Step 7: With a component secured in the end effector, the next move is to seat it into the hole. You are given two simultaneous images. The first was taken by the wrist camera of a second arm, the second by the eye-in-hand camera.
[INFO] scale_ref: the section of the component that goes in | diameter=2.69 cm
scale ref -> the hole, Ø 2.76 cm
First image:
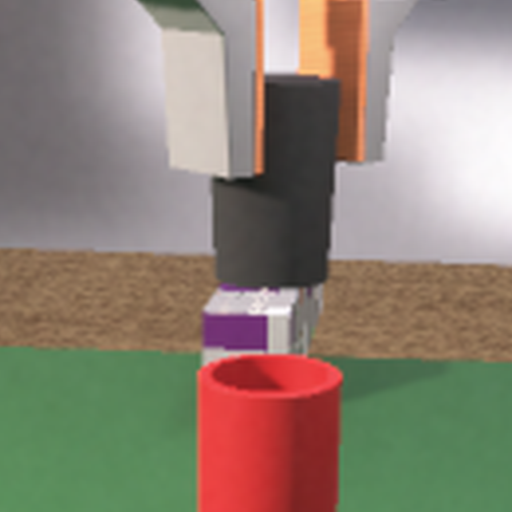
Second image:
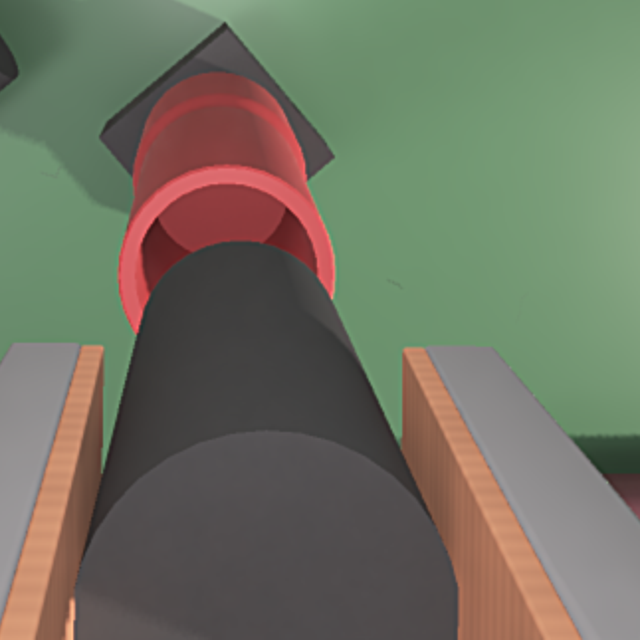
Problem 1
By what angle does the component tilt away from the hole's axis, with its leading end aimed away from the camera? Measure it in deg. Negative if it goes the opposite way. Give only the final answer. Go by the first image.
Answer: 0
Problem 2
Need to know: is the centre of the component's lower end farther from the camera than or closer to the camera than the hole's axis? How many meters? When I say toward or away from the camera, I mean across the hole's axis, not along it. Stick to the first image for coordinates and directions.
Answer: Closer, 0.0012 m
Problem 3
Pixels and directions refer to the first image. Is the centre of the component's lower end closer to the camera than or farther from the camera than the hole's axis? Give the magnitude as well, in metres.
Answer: Closer, 0.0012 m
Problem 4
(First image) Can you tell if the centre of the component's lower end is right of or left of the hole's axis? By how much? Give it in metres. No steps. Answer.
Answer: Left, 0.0001 m
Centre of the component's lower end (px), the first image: (271, 276)
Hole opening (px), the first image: (270, 373)
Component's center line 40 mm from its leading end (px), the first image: (274, 94)
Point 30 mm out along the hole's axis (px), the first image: (272, 245)
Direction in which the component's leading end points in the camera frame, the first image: [-0.04, 0.96, 0.28]
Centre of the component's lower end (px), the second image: (239, 342)
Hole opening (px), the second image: (226, 274)
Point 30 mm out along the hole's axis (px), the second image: (234, 377)
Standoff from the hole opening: 0.0232 m
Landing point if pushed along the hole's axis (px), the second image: (232, 269)
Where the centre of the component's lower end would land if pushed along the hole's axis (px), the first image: (269, 375)
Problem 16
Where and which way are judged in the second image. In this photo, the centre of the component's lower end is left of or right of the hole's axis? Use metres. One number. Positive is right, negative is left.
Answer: 0.0010
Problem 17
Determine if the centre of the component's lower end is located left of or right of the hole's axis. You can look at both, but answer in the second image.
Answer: Right
